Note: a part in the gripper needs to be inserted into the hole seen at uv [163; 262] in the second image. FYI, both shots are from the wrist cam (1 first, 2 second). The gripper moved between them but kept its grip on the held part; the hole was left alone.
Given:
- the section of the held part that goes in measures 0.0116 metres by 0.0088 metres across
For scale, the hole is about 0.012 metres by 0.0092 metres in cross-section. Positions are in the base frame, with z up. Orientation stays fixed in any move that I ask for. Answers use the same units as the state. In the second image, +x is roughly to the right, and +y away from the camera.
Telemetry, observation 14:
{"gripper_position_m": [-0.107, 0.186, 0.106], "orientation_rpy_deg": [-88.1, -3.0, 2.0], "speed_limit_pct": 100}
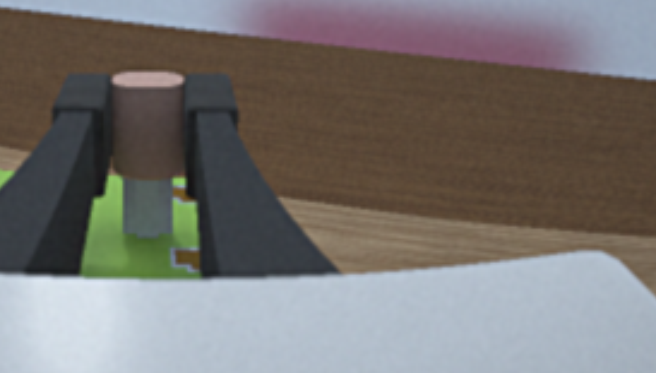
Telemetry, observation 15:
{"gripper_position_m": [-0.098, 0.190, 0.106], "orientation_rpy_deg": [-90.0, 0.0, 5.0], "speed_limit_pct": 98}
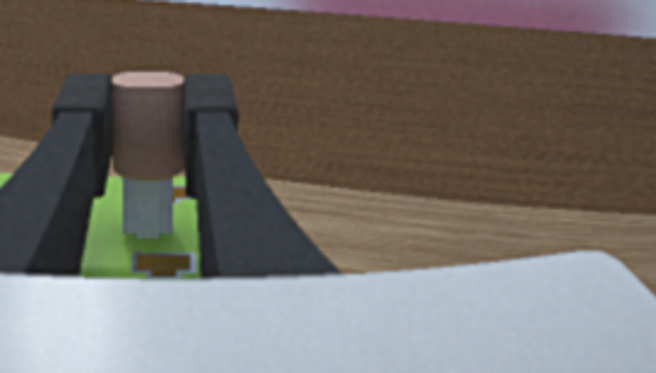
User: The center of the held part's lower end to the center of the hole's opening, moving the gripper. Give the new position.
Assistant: [-0.093, 0.177, 0.105]
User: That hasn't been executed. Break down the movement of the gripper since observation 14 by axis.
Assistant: [0.009, 0.004, 0.000]
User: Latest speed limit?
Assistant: 98%
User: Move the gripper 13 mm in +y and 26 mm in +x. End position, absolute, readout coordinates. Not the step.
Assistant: [-0.072, 0.203, 0.106]
